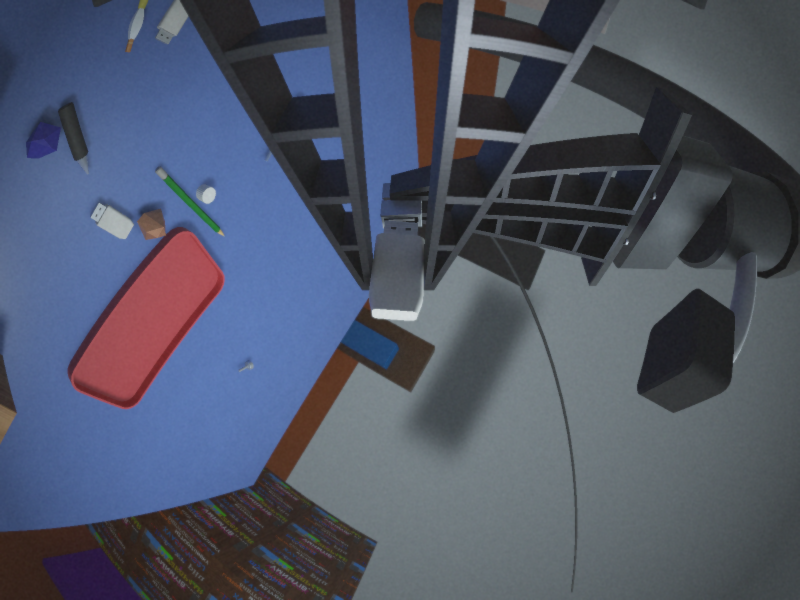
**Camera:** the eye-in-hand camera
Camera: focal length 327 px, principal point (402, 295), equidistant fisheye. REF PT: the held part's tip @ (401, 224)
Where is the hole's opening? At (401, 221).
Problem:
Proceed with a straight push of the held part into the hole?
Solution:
No. Turn the held part 8.7° counterclockwise, as seen from its tail end. Then push it straight in.
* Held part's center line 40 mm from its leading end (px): (395, 307)
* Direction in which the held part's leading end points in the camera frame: [0.05, -0.86, 0.51]
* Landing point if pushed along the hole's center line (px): (401, 221)
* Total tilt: 1.8°
